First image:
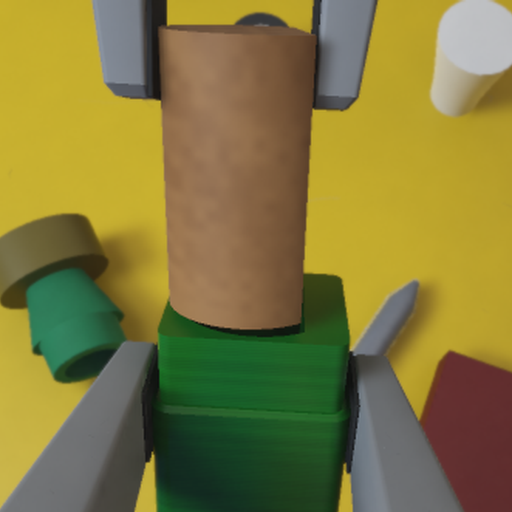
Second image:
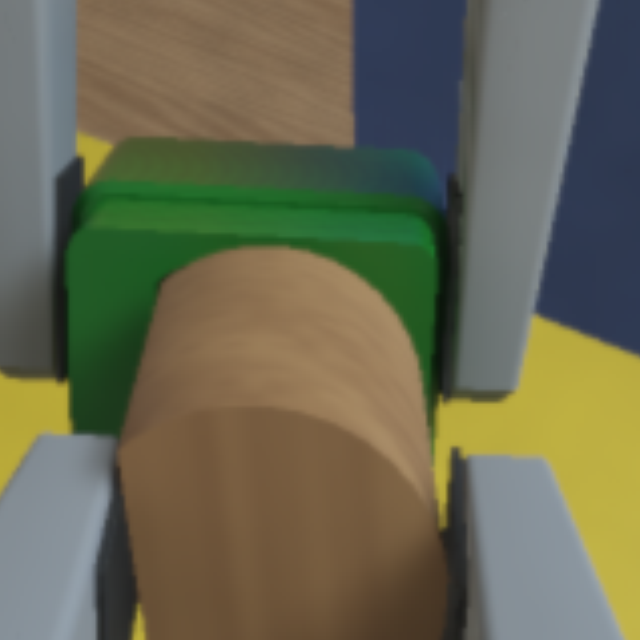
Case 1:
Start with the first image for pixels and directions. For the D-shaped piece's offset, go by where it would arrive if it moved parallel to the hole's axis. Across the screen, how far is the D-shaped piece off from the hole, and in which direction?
1.6 mm to the left
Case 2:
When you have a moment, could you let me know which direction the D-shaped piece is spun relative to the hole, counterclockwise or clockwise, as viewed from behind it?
Counterclockwise
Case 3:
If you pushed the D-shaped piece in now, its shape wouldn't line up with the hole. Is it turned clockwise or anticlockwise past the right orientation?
It's turned anticlockwise past it.
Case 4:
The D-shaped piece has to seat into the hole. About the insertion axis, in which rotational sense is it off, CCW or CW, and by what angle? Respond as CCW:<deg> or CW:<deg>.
CCW:7.5
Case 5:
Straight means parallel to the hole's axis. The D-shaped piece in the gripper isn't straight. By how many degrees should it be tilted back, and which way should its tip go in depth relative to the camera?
2.6°, tip away from the camera
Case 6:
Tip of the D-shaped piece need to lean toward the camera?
No
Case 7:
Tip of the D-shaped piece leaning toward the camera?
Yes
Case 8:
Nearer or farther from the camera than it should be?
nearer
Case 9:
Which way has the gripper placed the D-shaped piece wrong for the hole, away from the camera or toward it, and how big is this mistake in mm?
Toward the camera, 1.6 mm.
